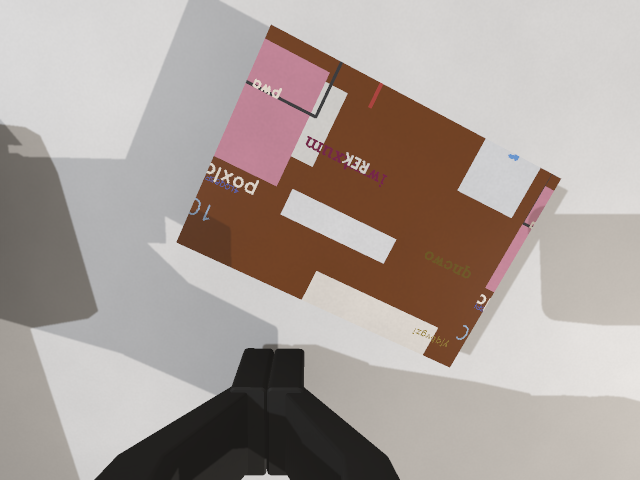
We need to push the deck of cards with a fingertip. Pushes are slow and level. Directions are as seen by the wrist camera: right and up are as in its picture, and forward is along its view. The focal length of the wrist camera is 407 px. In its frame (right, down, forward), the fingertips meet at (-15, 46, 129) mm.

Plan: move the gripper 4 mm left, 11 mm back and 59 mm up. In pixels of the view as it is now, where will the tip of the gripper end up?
(255, 197)

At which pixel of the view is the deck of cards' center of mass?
(363, 207)

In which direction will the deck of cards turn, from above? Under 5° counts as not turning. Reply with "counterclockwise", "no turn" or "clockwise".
clockwise
